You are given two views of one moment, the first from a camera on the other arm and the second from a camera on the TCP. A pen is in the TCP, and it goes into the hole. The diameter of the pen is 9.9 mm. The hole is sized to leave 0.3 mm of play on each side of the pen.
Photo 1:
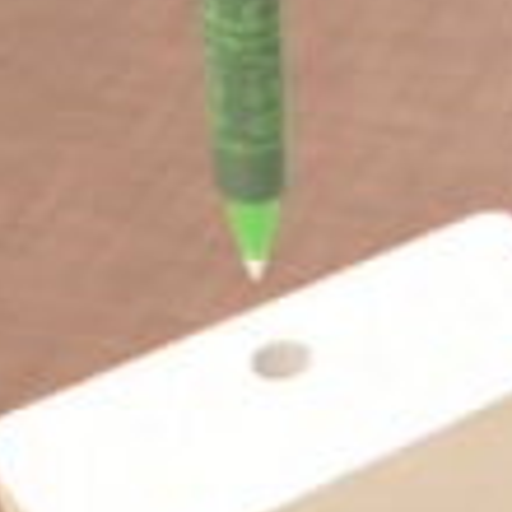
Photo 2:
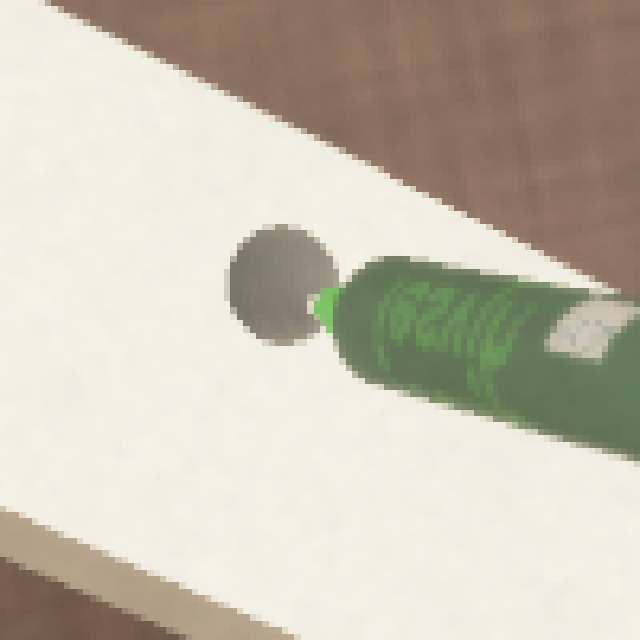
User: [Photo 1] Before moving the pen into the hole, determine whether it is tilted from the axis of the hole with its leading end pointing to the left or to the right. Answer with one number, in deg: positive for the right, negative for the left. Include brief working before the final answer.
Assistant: Leading end at (255, 276)
30 mm back along its center line: (246, 106)
If it were straight, that would be at (221, 94)
The difference has a component of 23.0 px to the right
At about 7.69 px/mm, that's 23.0 / 7.69 = 3.0 mm
Its back end leans asin(3.0 / 30) = 6° that way, so its leading end points to the left
=> -6
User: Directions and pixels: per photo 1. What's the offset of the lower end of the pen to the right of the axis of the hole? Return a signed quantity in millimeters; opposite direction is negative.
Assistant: -1.5
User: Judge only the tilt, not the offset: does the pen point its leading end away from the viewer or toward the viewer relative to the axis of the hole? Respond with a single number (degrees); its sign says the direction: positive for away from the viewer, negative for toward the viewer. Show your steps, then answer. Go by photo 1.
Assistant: If it were straight, the pen would be seen about 54° from end-on
It's seen about 48° from end-on
Its back end leans 54 - 48 = 6° toward the viewer, so its leading end points away from the viewer
=> 6
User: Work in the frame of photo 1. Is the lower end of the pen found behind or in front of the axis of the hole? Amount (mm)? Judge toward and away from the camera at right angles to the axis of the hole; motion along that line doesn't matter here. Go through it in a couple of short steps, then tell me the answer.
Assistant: Photo 1: leading end at (255, 276), hole at (281, 359)
Photo 2: leading end at (312, 303), hole at (283, 285)
Let g be the gap along the axis, d the offset away from photo 1's camera, and s the offset to the right in photo 1
s ≈ -1.5 mm
In photo 1 it looks 12.5 mm out along the axis: 0.78 g + 0.63 d = 12.5
In photo 2 it looks 1.9 mm across the axis (down is positive): -0.53 d + 0.85 s = 1.9
Solving: g = 20.9 mm, d = -6.0 mm
=> In front, 6.0 mm
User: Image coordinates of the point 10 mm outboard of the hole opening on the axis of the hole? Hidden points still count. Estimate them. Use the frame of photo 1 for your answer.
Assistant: (272, 309)
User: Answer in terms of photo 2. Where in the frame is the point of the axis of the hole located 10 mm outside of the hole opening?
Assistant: (324, 277)
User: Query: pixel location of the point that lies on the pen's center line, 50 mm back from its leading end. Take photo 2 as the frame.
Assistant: (583, 366)
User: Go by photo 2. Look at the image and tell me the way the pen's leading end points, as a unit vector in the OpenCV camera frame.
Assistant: [-0.41, -0.17, 0.90]
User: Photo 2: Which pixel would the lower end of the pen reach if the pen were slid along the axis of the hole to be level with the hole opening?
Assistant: (226, 318)
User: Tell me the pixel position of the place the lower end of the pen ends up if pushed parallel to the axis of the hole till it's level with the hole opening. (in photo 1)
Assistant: (276, 385)
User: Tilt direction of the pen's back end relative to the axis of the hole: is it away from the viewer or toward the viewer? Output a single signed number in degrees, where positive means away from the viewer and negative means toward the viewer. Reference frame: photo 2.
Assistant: -2
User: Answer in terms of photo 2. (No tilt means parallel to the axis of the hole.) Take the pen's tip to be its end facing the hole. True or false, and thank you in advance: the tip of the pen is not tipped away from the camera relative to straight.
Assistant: False
